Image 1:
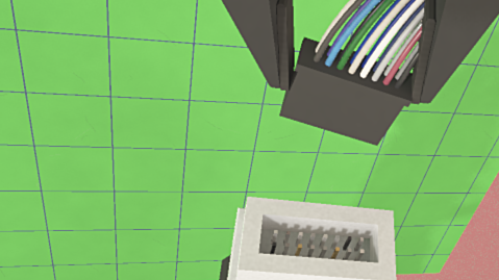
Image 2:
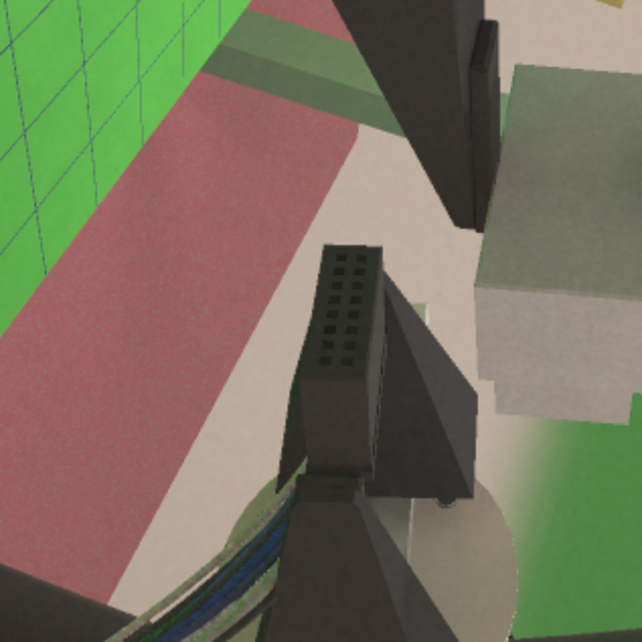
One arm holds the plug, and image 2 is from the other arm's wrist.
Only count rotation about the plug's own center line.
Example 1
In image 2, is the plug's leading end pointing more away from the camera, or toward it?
toward

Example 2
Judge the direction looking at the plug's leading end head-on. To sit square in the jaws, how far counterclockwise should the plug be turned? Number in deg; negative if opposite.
-1
